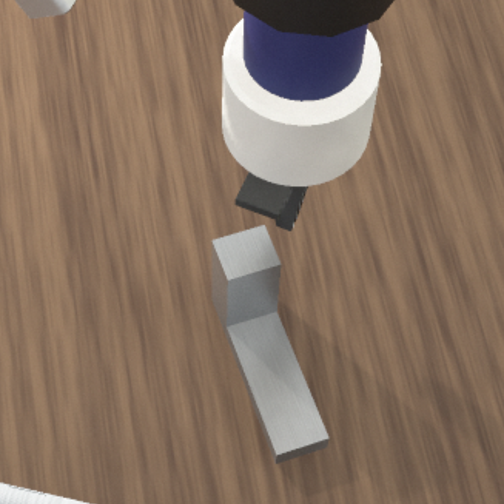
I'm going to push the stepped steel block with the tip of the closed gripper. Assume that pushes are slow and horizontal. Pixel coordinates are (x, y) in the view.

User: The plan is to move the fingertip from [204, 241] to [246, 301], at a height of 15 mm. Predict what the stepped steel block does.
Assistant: It slides along with almost no turn.
